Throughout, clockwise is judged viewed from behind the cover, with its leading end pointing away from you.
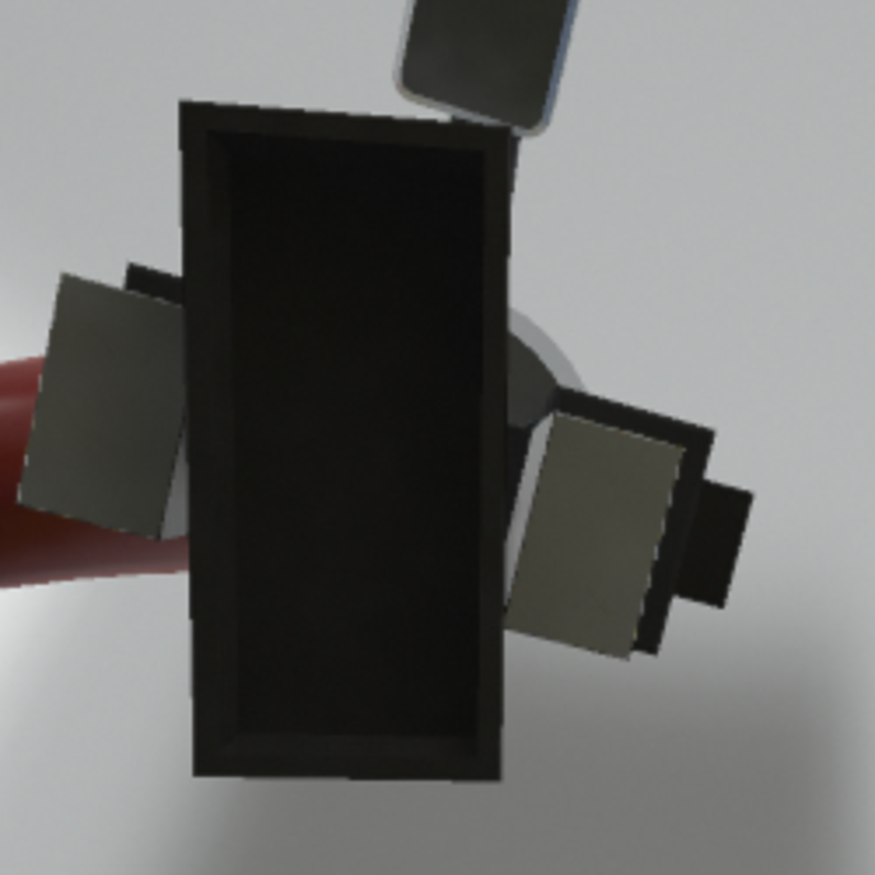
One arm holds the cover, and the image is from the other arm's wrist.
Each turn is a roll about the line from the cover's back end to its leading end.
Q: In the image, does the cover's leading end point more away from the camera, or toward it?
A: toward

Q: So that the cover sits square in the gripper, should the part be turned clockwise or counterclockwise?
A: counterclockwise
